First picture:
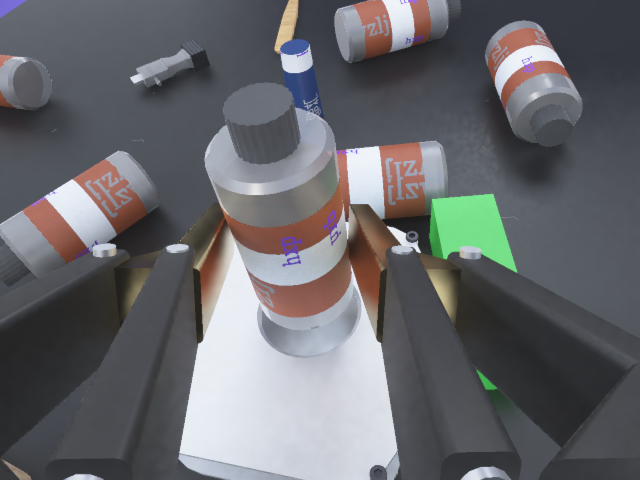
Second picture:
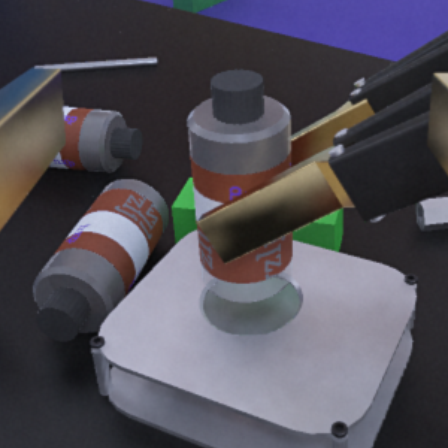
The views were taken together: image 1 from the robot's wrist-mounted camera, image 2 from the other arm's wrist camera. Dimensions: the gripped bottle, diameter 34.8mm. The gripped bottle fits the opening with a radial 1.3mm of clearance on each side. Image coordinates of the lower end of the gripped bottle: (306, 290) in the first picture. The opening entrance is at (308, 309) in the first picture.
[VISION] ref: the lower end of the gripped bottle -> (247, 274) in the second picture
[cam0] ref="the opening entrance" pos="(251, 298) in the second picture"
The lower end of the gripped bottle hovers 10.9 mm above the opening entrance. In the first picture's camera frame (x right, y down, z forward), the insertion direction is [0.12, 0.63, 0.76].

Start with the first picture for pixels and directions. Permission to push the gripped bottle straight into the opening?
Yes. It's lined up and straight, so push it straight in.
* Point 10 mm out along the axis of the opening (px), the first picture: (304, 294)
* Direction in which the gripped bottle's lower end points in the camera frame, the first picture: [0.12, 0.63, 0.76]
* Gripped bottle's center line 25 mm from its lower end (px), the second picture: (244, 221)
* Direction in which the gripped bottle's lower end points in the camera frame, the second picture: [0.02, 0.88, 0.47]
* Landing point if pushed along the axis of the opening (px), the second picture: (248, 297)
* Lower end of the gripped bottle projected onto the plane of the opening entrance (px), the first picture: (310, 306)
